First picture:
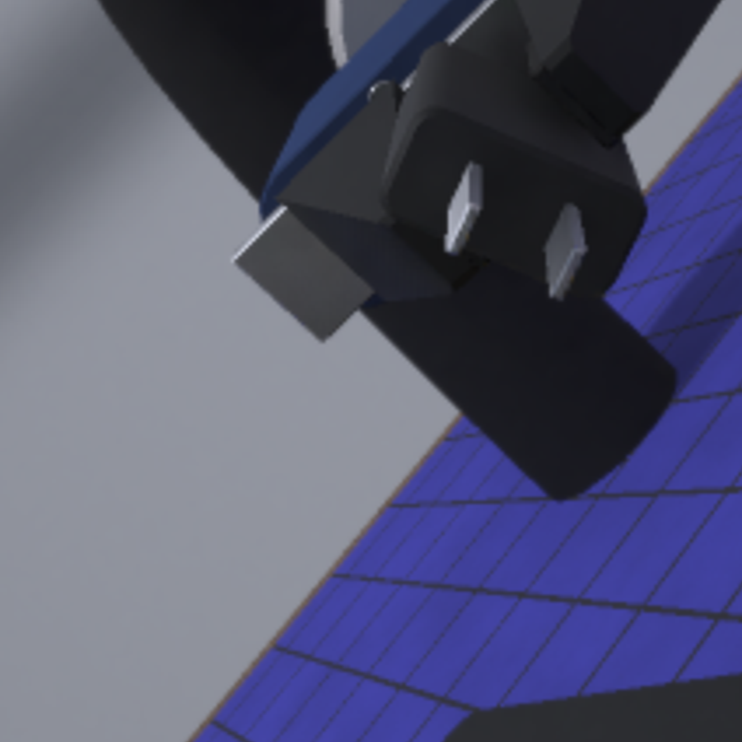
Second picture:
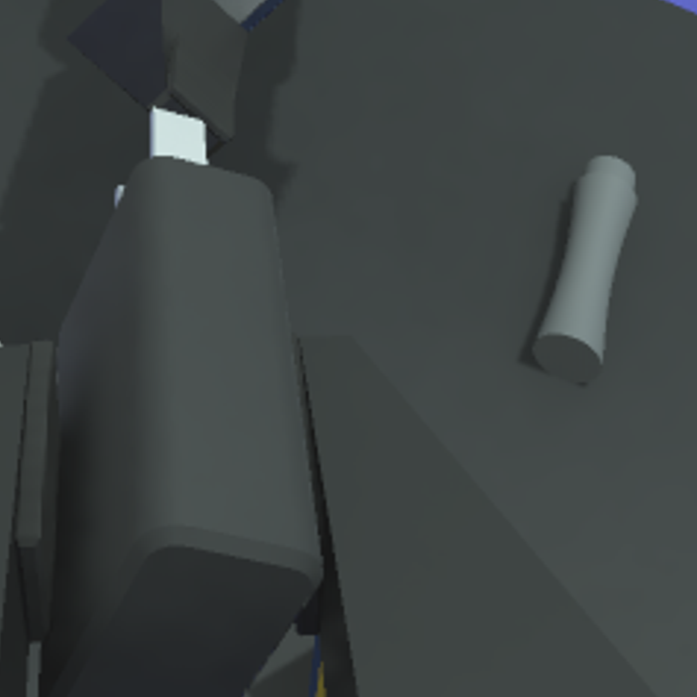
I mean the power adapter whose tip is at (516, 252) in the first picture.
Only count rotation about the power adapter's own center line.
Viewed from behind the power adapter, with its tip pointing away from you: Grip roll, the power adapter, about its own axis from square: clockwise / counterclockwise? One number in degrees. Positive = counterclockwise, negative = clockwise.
-21
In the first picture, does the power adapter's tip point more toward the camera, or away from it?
toward
